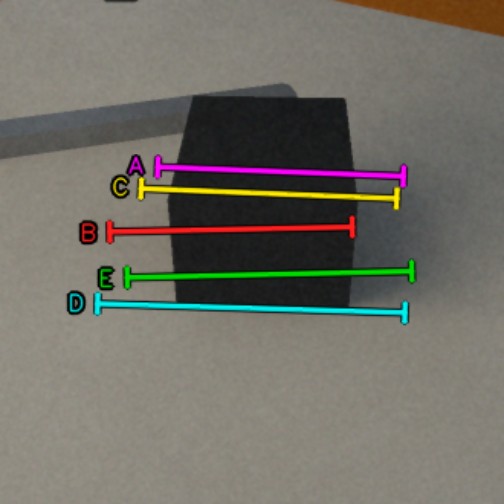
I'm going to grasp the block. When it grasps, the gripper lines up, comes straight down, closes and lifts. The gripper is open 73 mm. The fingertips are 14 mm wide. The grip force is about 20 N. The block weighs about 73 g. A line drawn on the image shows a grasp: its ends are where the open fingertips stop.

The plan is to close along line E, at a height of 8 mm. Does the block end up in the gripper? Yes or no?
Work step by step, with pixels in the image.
Open fingertips: [127, 277] and [411, 271]
Way in: clear.
The fingers overlap it by 25 mm from their tips.
Width at the pads: 44 mm
Once gripped, the pads press on it head-on.
Weight: about 73 g
Center of mass: [266, 195], 26 mm horizontally from the middle of where it's gripped
The pads can hold that.
Answer: Yes
